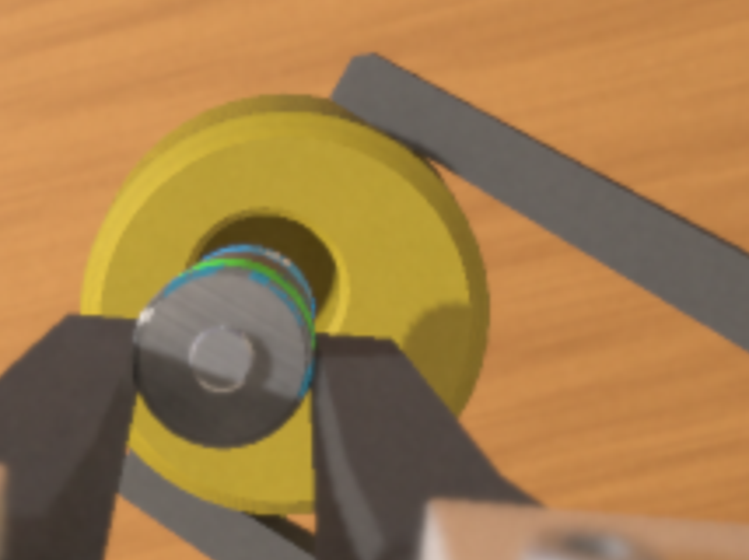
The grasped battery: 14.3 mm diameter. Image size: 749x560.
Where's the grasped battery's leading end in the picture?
[245, 315]
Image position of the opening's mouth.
[265, 291]
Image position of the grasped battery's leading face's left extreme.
[176, 315]
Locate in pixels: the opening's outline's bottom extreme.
[264, 364]
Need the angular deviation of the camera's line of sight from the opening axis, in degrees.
12
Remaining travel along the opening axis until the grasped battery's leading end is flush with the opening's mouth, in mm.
Hard to tell from nearly end-on: about 0 to 22 mm. A side view would help.
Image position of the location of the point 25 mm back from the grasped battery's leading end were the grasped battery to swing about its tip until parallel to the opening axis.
[242, 375]
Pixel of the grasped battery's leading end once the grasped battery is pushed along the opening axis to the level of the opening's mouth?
[246, 282]
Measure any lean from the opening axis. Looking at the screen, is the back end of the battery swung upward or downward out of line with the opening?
upward
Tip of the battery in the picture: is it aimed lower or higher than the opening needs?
lower
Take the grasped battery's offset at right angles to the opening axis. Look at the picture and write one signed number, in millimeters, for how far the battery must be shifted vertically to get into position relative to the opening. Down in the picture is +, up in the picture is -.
+1.0 mm
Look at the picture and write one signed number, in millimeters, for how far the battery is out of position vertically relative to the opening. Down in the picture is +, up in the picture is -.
-1.0 mm
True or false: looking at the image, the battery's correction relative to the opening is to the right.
True
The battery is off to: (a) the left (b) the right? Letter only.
a
